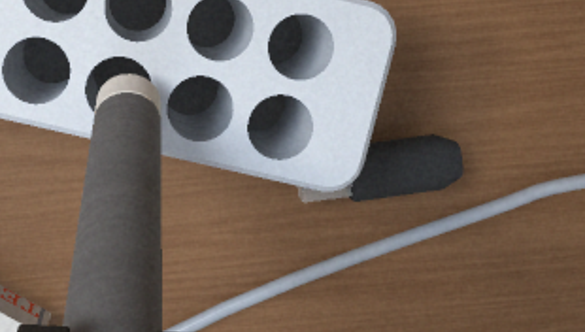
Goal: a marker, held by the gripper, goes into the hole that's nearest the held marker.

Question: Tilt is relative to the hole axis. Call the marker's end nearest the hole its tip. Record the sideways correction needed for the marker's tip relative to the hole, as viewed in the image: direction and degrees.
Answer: Left, 2°
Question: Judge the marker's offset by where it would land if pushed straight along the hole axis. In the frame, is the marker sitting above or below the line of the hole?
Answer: Below
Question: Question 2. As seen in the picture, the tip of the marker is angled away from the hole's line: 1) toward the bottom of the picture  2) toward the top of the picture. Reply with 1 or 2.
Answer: 2
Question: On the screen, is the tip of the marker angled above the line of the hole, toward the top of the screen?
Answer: Yes
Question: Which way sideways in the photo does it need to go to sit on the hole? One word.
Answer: left
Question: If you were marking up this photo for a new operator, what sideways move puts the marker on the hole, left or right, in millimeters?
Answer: Left, 2.4 mm
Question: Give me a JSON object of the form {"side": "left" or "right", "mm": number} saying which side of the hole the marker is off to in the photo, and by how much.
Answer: {"side": "right", "mm": 2.4}
